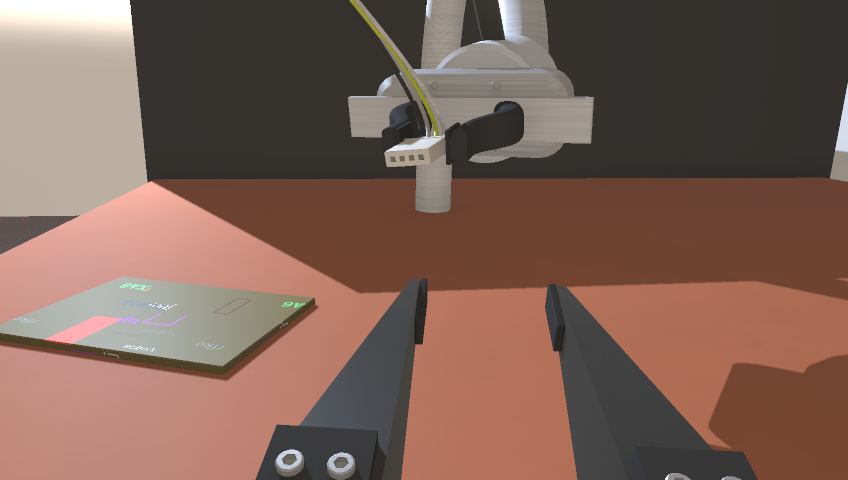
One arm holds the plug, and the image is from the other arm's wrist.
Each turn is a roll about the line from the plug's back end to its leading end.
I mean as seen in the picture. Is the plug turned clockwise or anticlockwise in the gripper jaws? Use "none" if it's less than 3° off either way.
anticlockwise
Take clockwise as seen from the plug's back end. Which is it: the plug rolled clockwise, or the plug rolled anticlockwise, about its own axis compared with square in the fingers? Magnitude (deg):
clockwise, 6°
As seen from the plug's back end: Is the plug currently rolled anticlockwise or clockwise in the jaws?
clockwise
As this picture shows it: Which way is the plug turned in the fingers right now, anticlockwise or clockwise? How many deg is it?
anticlockwise, 6°
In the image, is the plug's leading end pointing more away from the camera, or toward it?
toward
